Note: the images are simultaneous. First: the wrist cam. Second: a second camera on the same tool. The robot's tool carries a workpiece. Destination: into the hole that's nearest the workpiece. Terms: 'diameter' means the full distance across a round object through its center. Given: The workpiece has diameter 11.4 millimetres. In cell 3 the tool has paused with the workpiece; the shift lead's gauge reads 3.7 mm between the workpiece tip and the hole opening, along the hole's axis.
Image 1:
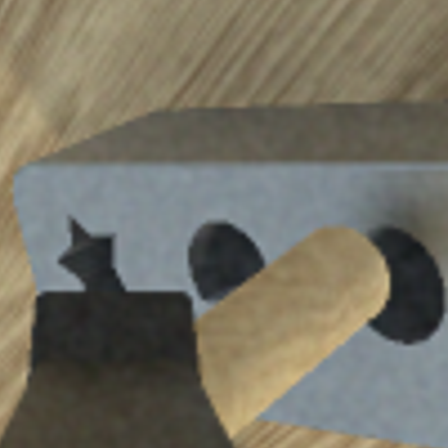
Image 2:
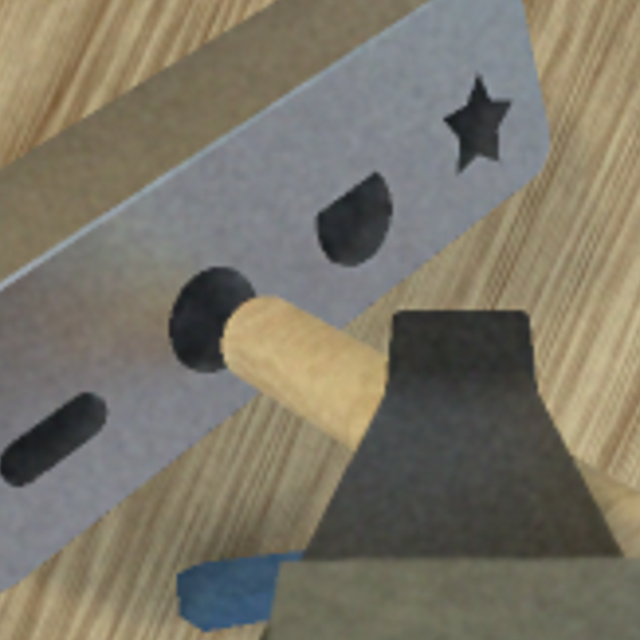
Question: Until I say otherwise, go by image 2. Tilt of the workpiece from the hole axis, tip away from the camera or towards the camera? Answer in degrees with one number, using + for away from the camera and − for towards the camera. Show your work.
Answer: If it were straight, the workpiece would be seen about 42° from end-on
It's seen about 34° from end-on
Its rear end leans 42 - 34 = 8° towards the camera, so its tip points away from the camera
Final answer: 8
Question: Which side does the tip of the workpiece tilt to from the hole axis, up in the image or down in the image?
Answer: Up
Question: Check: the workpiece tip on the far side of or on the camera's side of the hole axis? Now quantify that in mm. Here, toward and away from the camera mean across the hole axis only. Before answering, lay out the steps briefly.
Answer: Image 2: tip at [256, 336], hole at [214, 320]
Image 1: tip at [349, 269], hole at [394, 286]
Let g be the gap along the axis, d the offset away from image 2's camera, and s the offset downward in image 2
s ≈ -0.2 mm
In image 2 it looks 5.6 mm out along the axis: 0.64 g + 0.77 d = 5.6
In image 1 it looks -4.1 mm across the axis (down is positive): -0.98 d - 0.2 s = -4.1
Solving: g = 3.7 mm, d = 4.2 mm
Final answer: Far side, 4.2 mm
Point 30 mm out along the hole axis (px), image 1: [211, 391]
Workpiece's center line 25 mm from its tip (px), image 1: [225, 368]
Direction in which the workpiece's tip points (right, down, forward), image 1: [0.59, -0.49, 0.64]
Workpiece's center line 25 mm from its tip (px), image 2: [364, 399]
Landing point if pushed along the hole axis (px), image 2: [239, 328]
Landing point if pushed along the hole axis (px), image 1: [370, 257]
